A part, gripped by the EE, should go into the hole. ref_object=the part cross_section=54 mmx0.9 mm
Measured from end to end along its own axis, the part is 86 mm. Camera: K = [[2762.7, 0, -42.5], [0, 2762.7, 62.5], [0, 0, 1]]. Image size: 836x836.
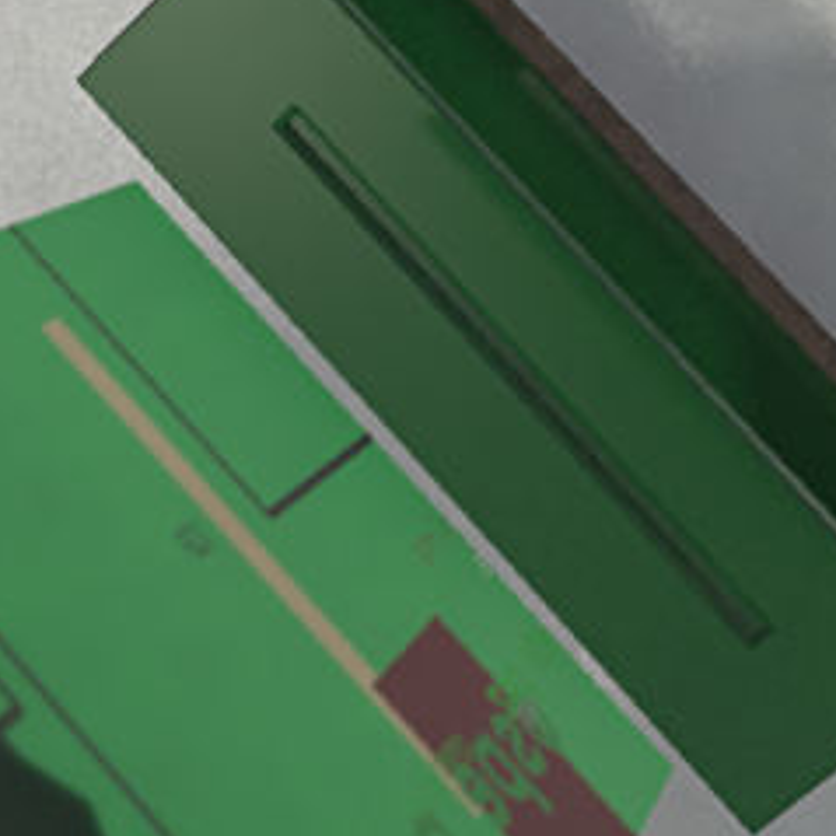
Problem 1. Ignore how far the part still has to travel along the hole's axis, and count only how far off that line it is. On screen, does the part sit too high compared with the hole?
No

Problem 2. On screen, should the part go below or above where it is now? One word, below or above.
above

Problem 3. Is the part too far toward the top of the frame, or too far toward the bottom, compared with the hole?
Too far toward the bottom

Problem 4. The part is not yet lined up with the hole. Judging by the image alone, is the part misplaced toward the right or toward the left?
Toward the left

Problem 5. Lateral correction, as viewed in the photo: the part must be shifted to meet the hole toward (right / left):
Right
